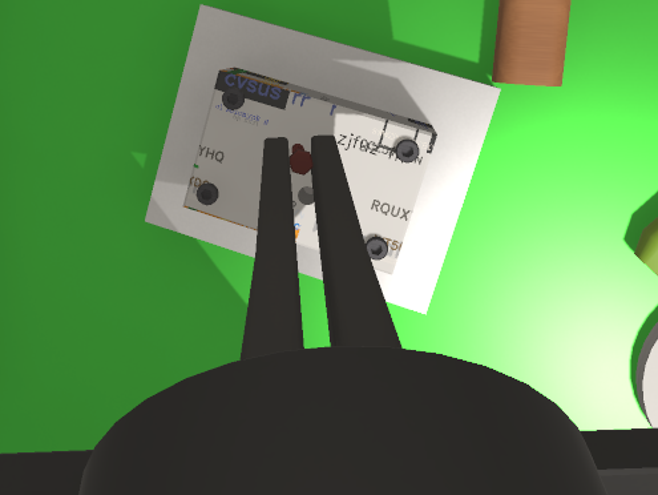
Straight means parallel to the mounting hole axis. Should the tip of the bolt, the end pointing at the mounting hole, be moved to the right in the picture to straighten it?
Yes
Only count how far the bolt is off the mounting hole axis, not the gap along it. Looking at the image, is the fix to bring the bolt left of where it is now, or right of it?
The fix is to bring it right.
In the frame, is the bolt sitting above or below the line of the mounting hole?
Above
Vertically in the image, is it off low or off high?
High
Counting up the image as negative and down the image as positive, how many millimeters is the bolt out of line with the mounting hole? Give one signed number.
-11.7 mm
